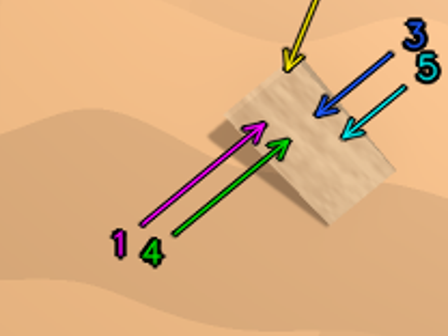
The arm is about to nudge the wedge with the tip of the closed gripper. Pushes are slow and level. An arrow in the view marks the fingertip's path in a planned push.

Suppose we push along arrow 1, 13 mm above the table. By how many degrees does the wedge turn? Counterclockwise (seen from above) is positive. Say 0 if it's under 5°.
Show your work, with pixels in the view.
The push goes from (142, 224) to (263, 124).
In the view, it goes mostly right.
The center of mass is at (301, 128).
The push's line passes above the center of mass.
Pushing right, above the center of mass, turns it clockwise.
Answer: -25
